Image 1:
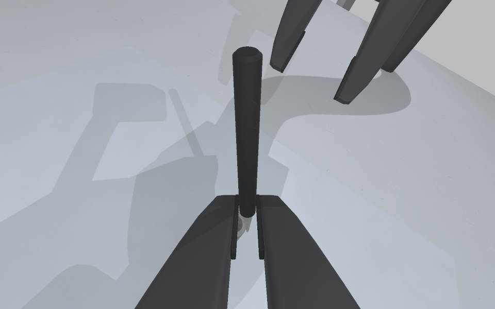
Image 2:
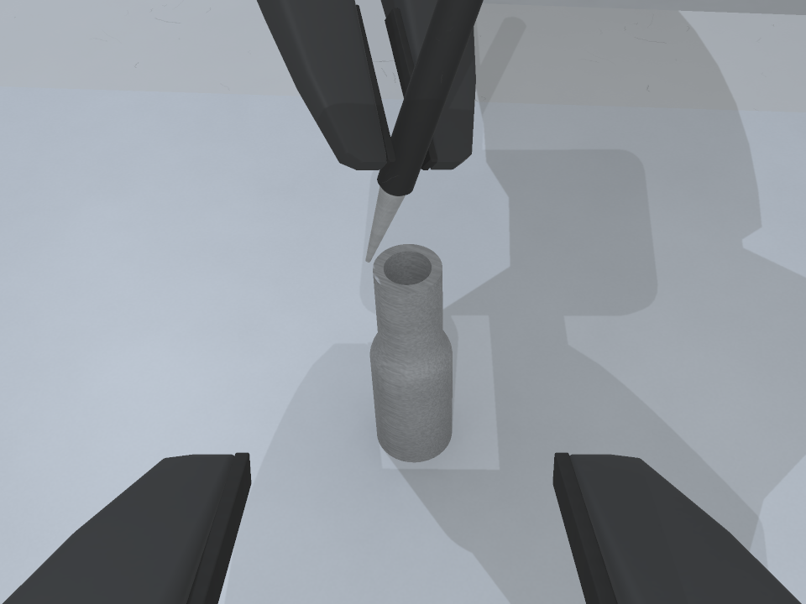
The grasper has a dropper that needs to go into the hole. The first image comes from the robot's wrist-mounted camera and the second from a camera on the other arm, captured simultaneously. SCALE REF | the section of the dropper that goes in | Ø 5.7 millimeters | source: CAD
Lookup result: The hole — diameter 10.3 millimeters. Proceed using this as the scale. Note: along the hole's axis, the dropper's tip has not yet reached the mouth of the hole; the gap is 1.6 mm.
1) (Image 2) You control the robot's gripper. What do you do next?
Tilt the dropper's rear end 19° left and 3° towards the camera, pivoting on its bottom. Shift the dropper 8.3 mm right. Then guide it straight in.
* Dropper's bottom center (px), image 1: (247, 231)
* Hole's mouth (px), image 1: (233, 223)
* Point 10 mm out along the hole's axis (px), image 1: (239, 214)
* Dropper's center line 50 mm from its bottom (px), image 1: (247, 169)
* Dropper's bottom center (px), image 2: (367, 260)
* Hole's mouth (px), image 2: (407, 267)
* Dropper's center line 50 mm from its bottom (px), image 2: (441, 53)
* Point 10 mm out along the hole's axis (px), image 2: (406, 233)
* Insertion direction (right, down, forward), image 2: [0.03, 0.69, 0.73]
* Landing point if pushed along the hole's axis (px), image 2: (368, 265)
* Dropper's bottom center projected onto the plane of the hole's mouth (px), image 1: (246, 232)
